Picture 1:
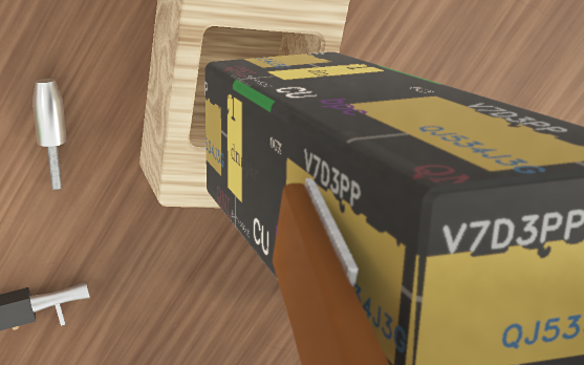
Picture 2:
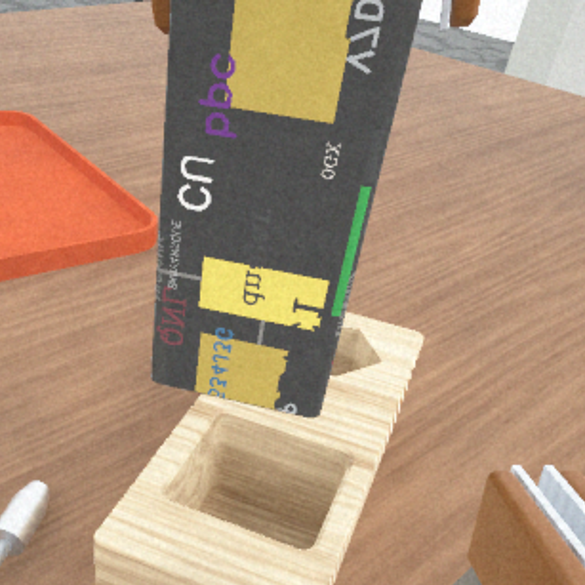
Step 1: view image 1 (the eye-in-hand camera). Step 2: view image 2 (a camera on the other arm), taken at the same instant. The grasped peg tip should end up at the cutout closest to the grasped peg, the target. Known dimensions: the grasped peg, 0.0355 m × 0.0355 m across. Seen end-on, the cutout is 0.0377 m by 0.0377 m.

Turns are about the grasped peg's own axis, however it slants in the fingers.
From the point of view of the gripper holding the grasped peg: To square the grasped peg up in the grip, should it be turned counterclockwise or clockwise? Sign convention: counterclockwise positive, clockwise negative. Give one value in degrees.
-3

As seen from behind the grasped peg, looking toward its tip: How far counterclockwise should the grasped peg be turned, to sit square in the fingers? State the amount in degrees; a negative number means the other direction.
-3

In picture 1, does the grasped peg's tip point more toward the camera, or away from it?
away

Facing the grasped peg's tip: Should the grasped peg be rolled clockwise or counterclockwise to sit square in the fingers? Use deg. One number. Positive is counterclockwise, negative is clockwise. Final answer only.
3
